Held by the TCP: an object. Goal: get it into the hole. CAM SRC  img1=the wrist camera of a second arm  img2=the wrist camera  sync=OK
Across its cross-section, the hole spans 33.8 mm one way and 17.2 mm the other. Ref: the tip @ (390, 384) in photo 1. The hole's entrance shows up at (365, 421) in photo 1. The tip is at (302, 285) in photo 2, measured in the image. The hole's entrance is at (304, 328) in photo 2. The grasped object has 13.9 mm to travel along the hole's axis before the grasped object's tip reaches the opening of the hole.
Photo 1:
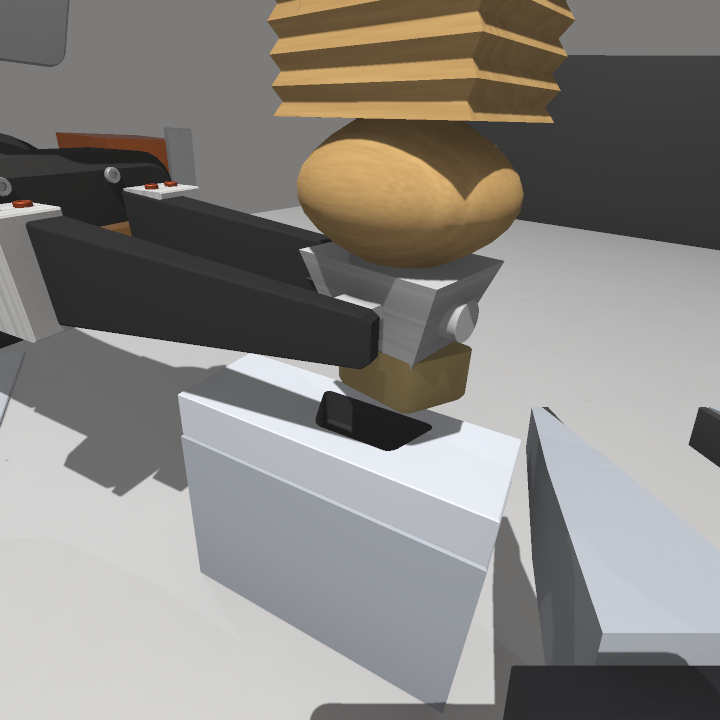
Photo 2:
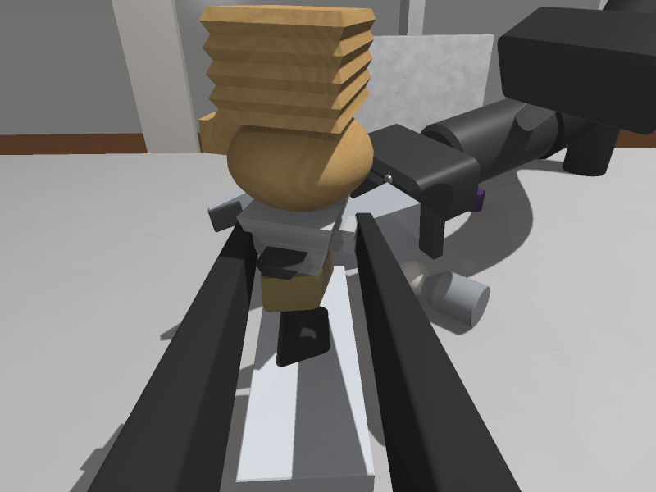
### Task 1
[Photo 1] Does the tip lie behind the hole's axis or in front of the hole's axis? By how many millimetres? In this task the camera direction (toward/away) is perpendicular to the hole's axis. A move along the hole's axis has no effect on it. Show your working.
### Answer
Photo 1: tip at (390, 384), hole at (365, 421)
Photo 2: tip at (302, 285), hole at (304, 328)
Let g be the gap along the axis, d the offset away from photo 1's camera, and s the offset to the right in photo 1
s ≈ 5.6 mm
In photo 1 it looks 9.8 mm out along the axis: 0.81 g + 0.58 d - 0.02 s = 9.8
In photo 2 it looks 0.4 mm across the axis (right is positive): -0.95 d - 0.32 s = 0.4
Solving: g = 13.9 mm, d = -2.3 mm
Answer: in front, 2.3 mm
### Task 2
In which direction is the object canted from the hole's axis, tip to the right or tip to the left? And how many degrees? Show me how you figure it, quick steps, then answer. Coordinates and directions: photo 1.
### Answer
Tip at (390, 384)
50 mm back along its center line: (405, 169)
If it were straight, that would be at (417, 169)
The difference has a component of 12.4 px to the left
At about 5.05 px/mm, that's 12.4 / 5.05 = 2.5 mm
Its rear end leans asin(2.5 / 50) = 3° that way, so its tip points to the right
Answer: right, 3°
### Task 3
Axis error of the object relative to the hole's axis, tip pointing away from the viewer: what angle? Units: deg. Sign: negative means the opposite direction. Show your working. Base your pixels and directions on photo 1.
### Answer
If it were straight, the object would be seen about 60° from end-on
It's seen about 58° from end-on
Its rear end leans 60 - 58 = 2° toward the viewer, so its tip points away from the viewer
Answer: 2
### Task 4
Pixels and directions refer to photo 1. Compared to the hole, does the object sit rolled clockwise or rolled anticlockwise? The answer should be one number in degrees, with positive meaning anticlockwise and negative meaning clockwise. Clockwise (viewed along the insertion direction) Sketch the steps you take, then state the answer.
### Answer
Across its tip, its midline runs from (346, 363) to (443, 409)
Matched to the hole, that would run from (336, 369) to (451, 401)
So it's rolled about 16° clockwise
Answer: -16
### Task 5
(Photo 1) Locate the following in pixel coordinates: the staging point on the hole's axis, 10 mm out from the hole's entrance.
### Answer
(368, 390)
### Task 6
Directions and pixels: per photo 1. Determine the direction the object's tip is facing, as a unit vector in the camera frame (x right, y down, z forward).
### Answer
[-0.02, 0.88, 0.48]
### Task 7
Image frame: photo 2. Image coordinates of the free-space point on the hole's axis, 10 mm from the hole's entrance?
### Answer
(302, 305)
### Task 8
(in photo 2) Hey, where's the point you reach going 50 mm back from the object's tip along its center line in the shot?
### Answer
(302, 138)
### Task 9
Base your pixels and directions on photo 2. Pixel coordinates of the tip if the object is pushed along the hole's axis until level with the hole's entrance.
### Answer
(304, 317)
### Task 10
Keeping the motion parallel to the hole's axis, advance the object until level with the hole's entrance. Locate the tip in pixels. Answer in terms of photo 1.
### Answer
(385, 428)
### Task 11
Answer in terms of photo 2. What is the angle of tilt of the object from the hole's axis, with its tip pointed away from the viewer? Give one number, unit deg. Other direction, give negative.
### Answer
2
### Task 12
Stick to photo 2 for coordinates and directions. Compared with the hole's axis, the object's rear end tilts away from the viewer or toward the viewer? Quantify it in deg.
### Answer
toward, 2°
